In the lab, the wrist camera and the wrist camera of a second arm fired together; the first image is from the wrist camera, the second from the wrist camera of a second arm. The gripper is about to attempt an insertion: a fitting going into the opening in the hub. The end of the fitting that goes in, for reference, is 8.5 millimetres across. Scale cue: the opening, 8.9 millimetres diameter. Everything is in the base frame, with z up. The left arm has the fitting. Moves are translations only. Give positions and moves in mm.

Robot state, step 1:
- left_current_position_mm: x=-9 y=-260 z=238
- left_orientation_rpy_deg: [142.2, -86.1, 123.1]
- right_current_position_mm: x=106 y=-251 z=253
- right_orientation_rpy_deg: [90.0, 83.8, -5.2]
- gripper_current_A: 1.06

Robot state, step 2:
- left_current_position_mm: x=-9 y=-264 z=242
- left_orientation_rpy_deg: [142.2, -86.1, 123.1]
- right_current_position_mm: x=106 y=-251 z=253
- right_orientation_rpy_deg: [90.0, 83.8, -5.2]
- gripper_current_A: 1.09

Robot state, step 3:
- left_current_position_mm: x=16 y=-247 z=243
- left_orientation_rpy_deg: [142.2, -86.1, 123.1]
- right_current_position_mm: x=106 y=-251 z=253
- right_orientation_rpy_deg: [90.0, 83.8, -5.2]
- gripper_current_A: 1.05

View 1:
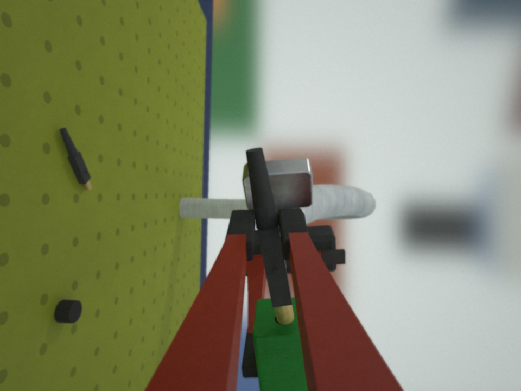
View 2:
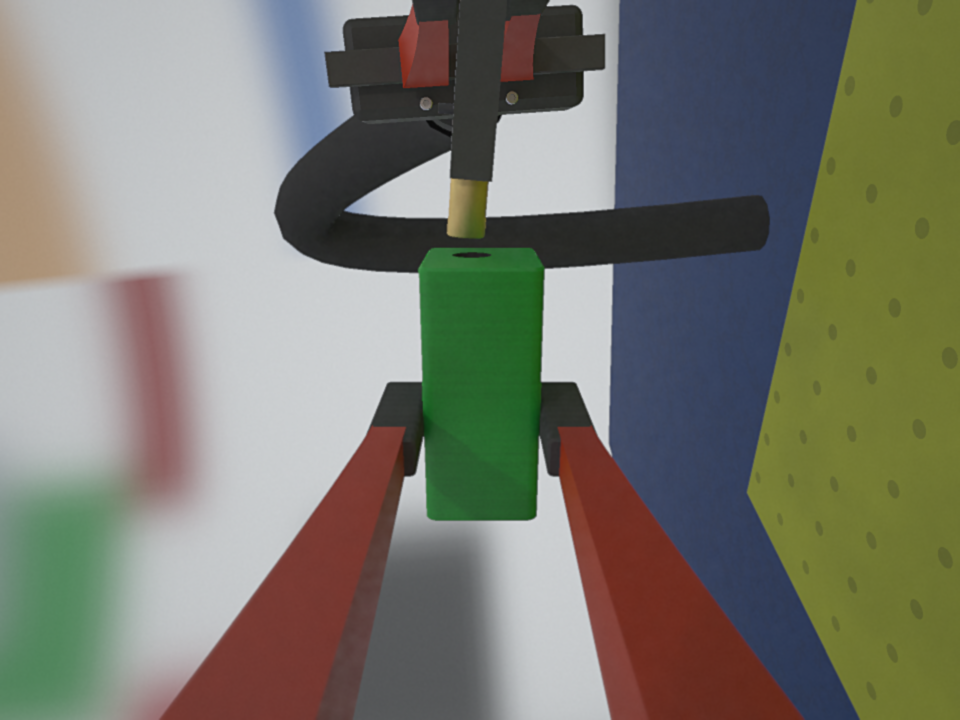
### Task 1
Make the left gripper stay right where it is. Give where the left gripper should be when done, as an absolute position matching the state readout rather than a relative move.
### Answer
x=16 y=-247 z=243
